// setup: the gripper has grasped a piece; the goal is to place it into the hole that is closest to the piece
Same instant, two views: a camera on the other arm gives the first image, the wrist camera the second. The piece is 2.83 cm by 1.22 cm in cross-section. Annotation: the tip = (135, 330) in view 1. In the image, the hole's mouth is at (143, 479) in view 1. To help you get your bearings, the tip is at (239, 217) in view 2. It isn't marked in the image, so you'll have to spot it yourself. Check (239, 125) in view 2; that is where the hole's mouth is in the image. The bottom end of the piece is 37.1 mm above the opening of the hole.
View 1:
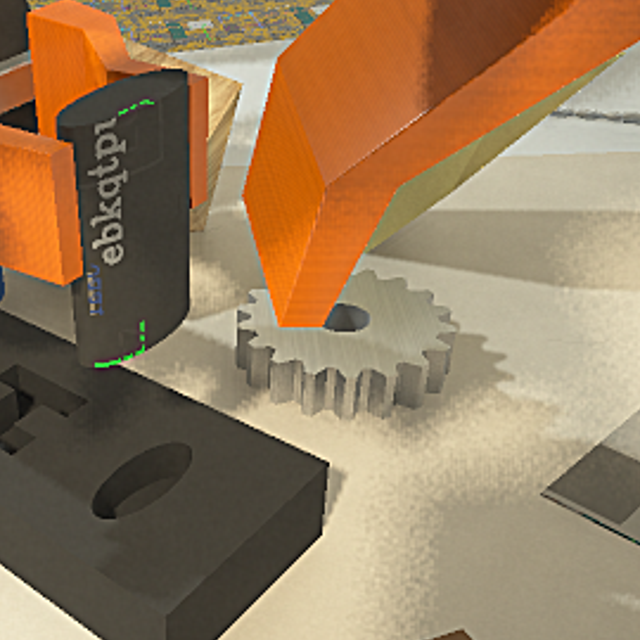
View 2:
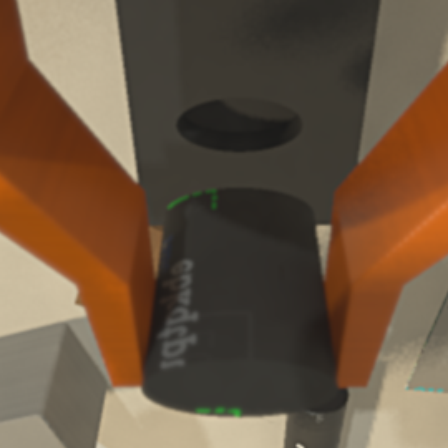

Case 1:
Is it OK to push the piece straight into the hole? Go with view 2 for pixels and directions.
Yes. It's lined up and straight, so push it straight in.
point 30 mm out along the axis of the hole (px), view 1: (137, 361)
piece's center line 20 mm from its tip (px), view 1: (130, 233)
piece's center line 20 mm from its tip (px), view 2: (239, 283)
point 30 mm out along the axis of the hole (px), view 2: (239, 196)
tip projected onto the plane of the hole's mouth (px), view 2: (239, 126)
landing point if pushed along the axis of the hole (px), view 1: (143, 479)
